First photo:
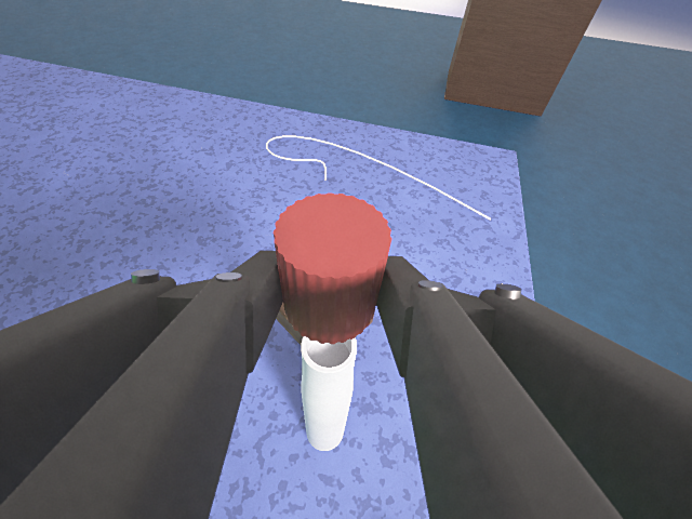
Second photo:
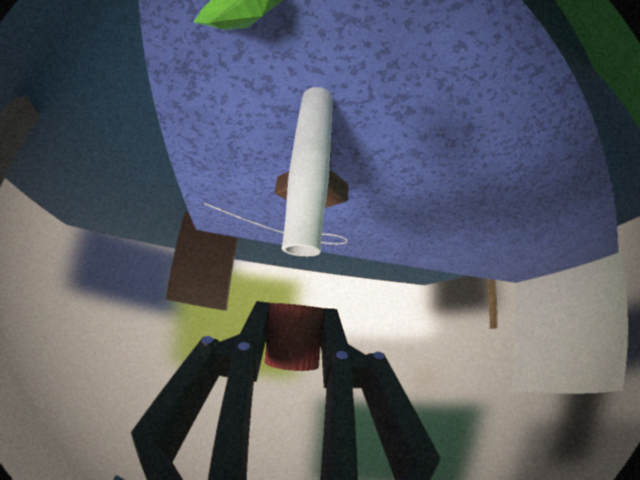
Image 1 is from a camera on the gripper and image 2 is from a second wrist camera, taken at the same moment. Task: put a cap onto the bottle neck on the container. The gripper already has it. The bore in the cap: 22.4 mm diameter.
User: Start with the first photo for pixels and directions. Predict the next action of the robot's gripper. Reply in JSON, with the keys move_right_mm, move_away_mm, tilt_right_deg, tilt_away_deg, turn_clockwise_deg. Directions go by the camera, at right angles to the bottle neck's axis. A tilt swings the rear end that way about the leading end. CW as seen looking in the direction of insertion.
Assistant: {"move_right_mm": 0.4, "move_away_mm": -0.1, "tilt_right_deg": 0, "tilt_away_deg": 0, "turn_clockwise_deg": 0}
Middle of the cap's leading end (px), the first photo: [330, 302]
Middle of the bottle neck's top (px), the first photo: [329, 345]
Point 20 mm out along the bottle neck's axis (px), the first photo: [330, 318]
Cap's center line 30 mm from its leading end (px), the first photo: [333, 233]
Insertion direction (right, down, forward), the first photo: [-0.06, 0.64, 0.77]
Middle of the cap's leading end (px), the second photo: [296, 305]
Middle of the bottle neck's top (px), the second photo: [301, 251]
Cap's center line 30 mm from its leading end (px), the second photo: [291, 363]
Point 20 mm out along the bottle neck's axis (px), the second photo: [297, 287]
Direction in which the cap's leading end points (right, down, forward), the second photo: [0.08, -0.94, 0.32]
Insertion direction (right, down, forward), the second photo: [0.08, -0.94, 0.32]
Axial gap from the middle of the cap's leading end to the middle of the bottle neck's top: 29.4 mm
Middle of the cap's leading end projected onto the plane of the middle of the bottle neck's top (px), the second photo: [301, 251]
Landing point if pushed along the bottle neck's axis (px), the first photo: [328, 344]
